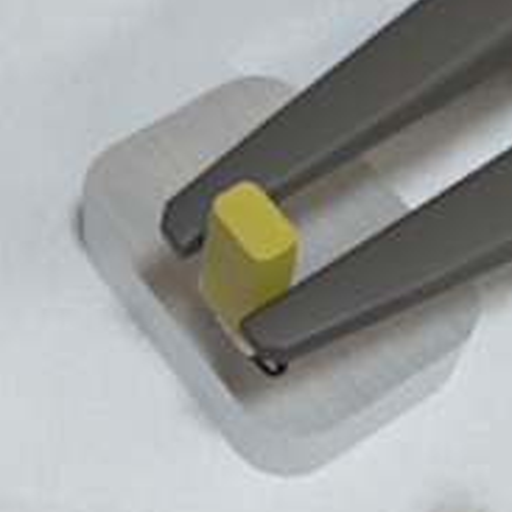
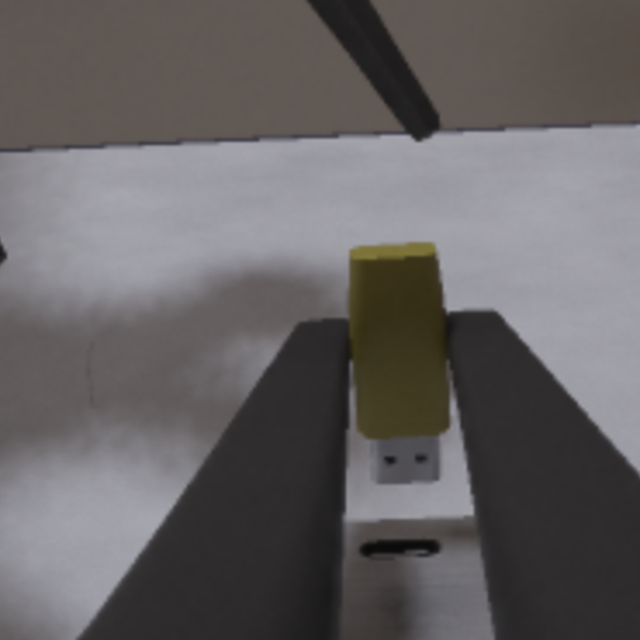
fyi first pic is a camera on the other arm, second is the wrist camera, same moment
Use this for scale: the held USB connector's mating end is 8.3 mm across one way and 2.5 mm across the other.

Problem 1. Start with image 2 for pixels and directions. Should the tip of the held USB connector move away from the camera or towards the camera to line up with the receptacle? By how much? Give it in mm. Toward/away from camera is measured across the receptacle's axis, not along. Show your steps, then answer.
Image 2: tip at (407, 480), receptacle at (400, 548)
Image 1: tip at (236, 330), receptacle at (260, 347)
Let g be the gap along the axis, d the offset away from image 2's camera, and s the offset to the right in image 2
s ≈ 1.1 mm
In image 2 it looks 8.3 mm out along the axis: 0.86 g + 0.51 d = 8.3
In image 1 it looks 1.6 mm out along the axis: 0.46 g - 0.65 d + 0.61 s = 1.6
Solving: g = 7.4 mm, d = 3.8 mm
Answer: towards, 3.8 mm
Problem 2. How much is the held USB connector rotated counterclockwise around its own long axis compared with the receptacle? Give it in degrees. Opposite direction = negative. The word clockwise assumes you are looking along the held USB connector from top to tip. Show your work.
Across its tip, its midline runs from (373, 482) to (441, 477)
Matched to the receptacle, that would run from (373, 482) to (441, 477)
So it's rolled about 0°
Answer: 0
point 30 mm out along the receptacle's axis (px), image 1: (283, 231)
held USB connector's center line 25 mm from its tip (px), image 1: (252, 236)
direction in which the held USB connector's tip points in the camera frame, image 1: [0.00, 0.46, 0.89]
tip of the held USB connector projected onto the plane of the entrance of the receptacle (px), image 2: (408, 532)
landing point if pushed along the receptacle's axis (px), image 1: (232, 355)
